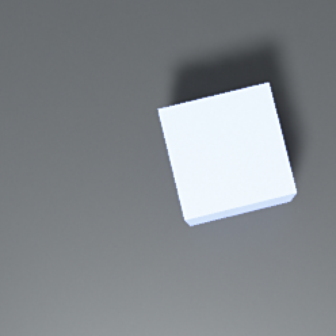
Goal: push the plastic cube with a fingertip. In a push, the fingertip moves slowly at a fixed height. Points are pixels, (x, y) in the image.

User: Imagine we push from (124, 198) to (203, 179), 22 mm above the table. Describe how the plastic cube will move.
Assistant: It slides, and turns counterclockwise by about 15° (seen from above).
